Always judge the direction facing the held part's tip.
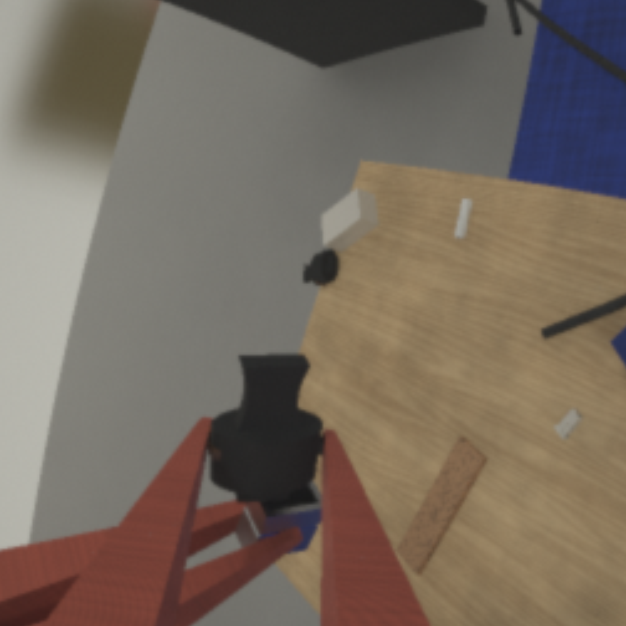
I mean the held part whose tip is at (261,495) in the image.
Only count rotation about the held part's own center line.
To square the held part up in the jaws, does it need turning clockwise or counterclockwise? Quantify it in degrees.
16° counterclockwise

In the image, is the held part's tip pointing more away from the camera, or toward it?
away

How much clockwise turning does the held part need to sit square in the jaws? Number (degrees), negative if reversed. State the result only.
-16
